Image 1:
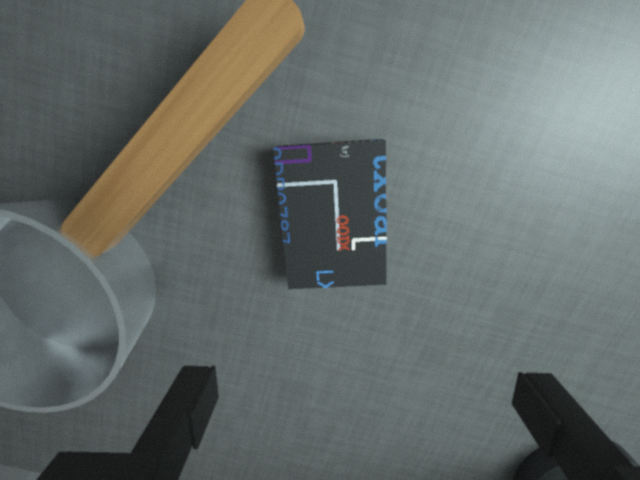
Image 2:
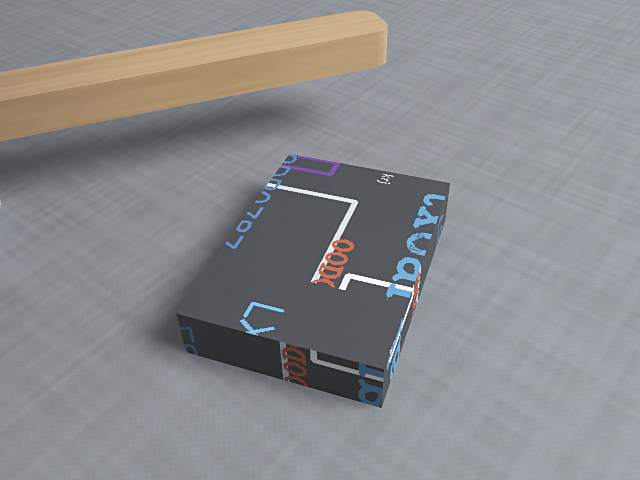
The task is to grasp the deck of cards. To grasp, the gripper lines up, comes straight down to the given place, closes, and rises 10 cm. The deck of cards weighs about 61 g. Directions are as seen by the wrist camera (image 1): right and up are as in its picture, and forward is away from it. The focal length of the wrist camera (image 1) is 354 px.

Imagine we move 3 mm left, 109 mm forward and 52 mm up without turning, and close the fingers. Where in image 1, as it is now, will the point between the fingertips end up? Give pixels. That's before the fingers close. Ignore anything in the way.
[334, 214]

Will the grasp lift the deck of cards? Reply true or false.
true
